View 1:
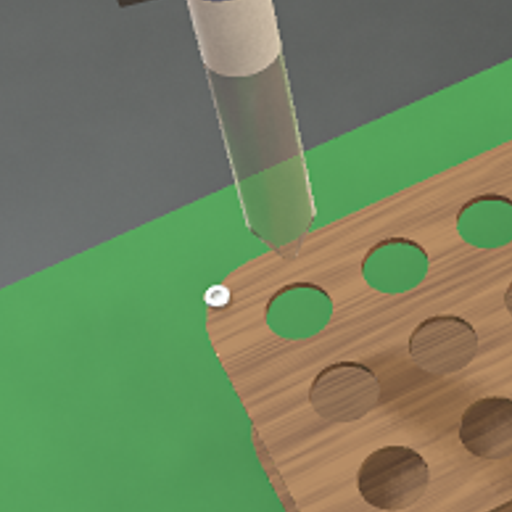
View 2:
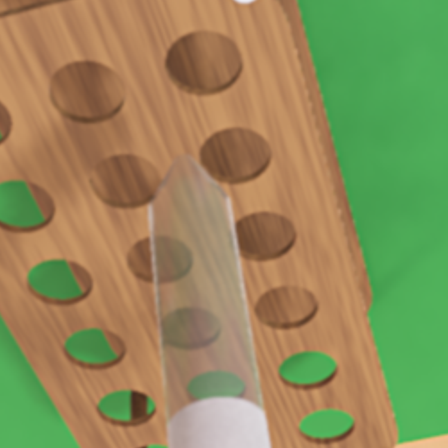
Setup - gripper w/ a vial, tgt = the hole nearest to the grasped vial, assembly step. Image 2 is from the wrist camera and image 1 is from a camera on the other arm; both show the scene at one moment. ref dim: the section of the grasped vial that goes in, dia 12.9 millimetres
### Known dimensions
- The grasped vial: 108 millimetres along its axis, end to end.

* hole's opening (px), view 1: (298, 310)
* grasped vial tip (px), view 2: (183, 161)
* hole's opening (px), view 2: (203, 63)
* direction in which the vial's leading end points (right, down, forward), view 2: [-0.12, -0.71, 0.69]
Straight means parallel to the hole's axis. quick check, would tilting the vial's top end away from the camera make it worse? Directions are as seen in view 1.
yes
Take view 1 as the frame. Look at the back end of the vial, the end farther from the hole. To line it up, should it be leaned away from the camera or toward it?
Toward it
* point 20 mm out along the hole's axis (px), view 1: (281, 254)
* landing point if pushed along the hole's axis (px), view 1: (311, 324)
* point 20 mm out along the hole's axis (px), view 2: (207, 132)
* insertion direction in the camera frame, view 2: [-0.06, -0.69, 0.72]
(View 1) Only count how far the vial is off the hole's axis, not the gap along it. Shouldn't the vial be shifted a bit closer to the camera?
No
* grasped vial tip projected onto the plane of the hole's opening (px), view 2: (181, 73)
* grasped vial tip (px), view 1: (289, 253)
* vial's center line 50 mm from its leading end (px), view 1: (244, 62)
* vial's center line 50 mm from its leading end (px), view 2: (214, 407)
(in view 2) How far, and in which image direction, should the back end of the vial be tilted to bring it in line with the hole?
4° to the left
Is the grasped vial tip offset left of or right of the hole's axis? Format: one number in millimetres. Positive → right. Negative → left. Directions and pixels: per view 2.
-4.0
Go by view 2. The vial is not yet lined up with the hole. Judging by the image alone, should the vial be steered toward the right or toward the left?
Toward the right
